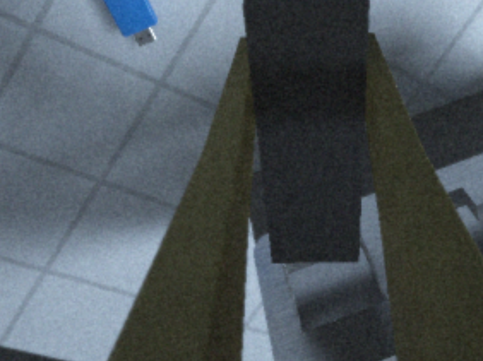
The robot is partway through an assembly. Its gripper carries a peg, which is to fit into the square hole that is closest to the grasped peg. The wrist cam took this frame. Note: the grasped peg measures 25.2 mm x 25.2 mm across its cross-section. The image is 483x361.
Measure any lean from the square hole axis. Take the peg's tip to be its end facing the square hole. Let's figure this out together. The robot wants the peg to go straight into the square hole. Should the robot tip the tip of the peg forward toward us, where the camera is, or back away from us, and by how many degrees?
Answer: Forward toward us, 12 degrees.
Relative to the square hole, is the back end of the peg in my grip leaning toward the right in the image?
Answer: Yes
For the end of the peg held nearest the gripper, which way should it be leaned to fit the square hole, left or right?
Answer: left
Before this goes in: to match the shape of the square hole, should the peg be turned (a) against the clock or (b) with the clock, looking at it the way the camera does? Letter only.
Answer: a
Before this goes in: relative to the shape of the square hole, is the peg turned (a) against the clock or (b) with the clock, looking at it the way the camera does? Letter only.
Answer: b
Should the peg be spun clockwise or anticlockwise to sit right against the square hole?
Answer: anticlockwise
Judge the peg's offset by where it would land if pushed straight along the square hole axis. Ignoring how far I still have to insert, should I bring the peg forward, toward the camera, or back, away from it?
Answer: I should bring it forward.
